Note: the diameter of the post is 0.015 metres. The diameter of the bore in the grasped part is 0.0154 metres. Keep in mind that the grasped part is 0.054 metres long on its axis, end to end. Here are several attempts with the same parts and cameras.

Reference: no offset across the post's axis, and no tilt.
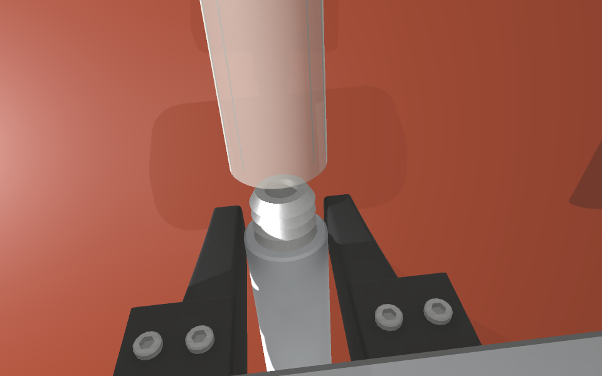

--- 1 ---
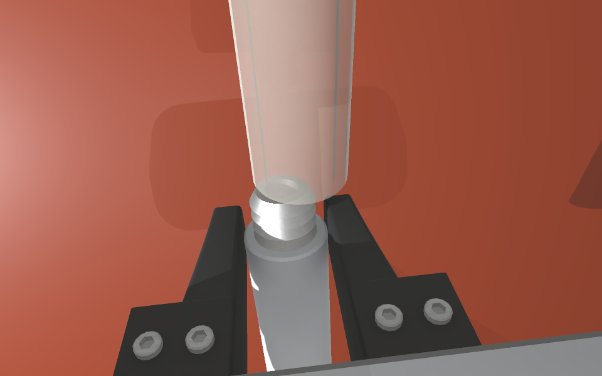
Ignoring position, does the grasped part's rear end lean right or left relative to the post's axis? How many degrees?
Right, 1°

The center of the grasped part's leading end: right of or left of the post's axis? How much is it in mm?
Right, 4 mm

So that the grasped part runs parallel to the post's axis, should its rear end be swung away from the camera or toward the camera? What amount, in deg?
Away, 6°

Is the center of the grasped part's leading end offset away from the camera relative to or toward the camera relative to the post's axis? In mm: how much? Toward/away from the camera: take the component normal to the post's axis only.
Away, 1 mm
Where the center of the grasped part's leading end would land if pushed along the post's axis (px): (300, 185)

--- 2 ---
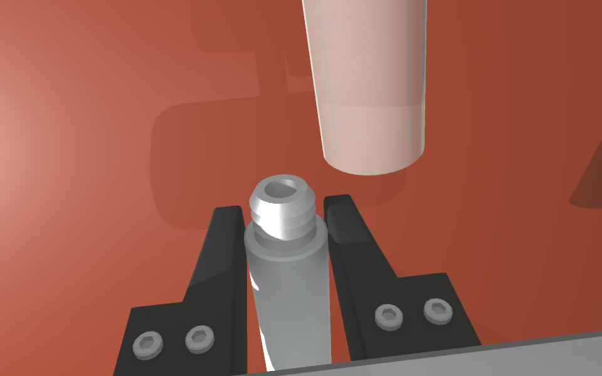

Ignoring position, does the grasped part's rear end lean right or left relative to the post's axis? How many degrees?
Left, 5°

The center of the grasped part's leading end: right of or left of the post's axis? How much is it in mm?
Right, 20 mm

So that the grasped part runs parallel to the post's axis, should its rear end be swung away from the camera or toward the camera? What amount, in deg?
Away, 1°

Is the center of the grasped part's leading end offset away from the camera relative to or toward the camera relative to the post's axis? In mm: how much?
Away, 1 mm
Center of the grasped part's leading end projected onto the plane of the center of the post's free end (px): (371, 183)
